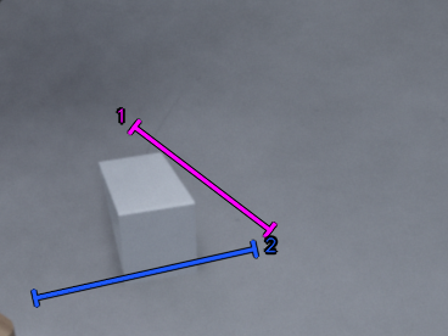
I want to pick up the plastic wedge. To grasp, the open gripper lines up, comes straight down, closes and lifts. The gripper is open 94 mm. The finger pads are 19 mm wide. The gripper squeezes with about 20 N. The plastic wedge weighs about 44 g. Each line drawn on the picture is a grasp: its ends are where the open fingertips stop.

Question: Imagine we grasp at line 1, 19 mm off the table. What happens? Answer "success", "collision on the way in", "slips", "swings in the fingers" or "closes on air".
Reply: slips
